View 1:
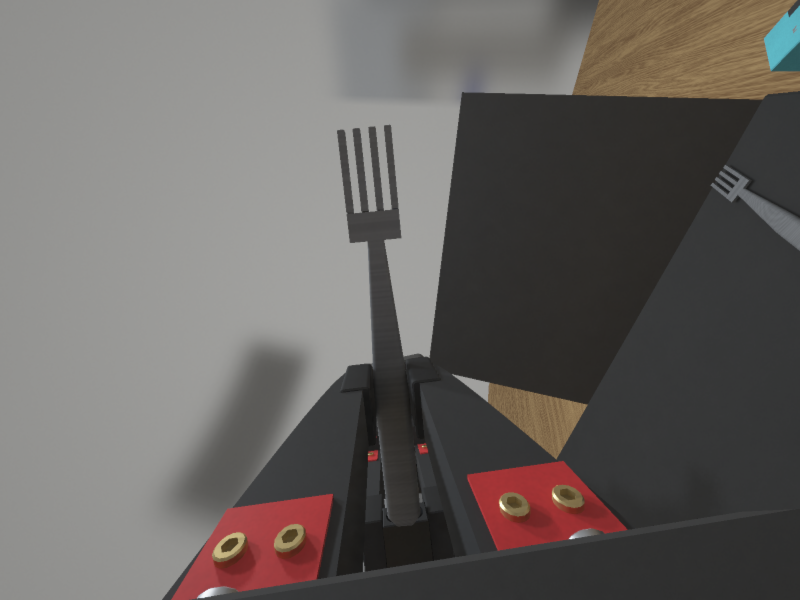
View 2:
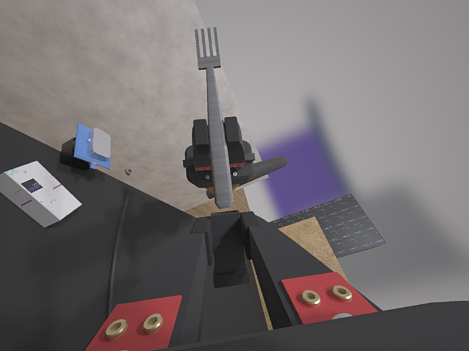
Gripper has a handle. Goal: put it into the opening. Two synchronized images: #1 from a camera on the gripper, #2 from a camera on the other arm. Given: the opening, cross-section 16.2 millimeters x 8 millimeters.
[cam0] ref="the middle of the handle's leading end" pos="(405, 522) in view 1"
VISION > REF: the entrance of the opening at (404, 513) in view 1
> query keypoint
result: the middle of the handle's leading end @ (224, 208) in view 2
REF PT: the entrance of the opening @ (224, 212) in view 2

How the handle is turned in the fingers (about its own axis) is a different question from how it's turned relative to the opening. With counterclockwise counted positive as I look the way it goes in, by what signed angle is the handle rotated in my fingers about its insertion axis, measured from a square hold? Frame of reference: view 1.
-4°

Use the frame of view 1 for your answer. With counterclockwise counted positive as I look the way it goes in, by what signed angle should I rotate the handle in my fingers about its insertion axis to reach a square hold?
4°

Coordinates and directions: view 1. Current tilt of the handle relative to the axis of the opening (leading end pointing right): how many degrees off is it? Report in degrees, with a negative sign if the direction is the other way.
0

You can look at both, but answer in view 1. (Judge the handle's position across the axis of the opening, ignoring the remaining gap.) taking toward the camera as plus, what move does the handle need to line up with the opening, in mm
-7.2 mm

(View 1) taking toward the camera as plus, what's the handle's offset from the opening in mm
+7.2 mm

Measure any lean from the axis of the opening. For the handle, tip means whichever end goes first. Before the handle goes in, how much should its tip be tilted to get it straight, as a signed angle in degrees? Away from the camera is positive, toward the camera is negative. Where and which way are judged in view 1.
-6°

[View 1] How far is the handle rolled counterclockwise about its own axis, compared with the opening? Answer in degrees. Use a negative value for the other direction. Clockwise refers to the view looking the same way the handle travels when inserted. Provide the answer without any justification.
-4

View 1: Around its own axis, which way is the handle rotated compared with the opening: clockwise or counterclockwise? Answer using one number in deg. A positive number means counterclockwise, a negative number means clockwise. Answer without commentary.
-4
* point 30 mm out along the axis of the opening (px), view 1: (397, 445)
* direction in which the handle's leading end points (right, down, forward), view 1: [0.09, 0.99, 0.13]
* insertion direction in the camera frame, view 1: [0.11, 0.99, 0.03]
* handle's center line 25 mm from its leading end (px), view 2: (221, 173)
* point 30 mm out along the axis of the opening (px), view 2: (220, 168)
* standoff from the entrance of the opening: 1.9 mm
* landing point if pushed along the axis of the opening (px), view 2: (225, 210)
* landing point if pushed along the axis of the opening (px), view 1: (405, 526)
